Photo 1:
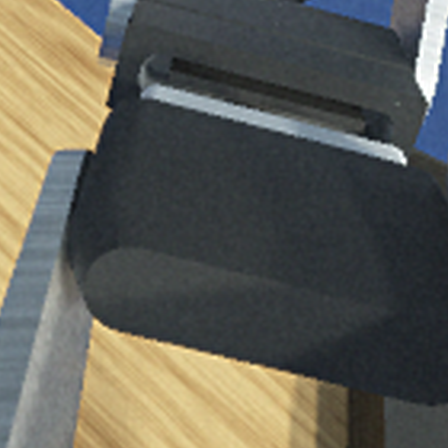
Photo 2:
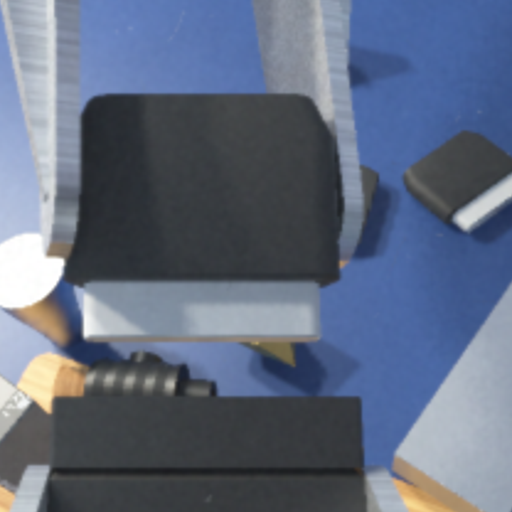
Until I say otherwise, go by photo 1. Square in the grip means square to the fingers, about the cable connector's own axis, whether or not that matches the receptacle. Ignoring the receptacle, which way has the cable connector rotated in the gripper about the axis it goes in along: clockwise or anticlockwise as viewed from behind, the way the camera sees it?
clockwise
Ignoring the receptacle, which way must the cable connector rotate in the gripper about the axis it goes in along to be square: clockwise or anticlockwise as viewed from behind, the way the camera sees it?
anticlockwise
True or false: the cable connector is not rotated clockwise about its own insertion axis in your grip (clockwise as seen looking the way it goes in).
False
